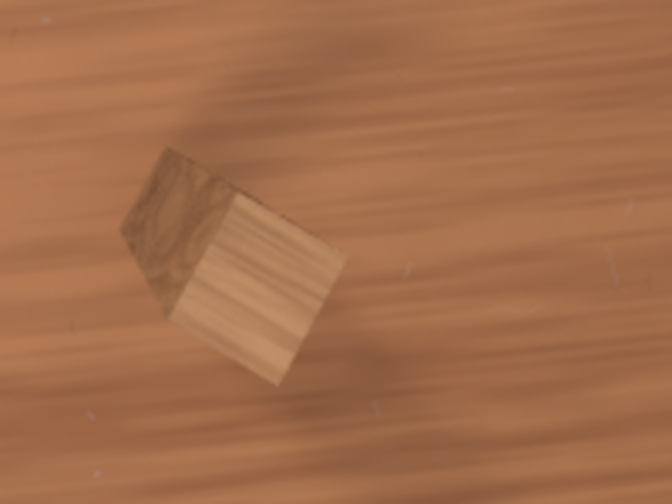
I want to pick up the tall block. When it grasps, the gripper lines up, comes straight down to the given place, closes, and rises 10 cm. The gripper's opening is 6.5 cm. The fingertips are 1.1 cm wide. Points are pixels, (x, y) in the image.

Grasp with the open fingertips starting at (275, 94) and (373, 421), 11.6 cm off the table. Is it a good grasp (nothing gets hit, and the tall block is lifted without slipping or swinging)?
No
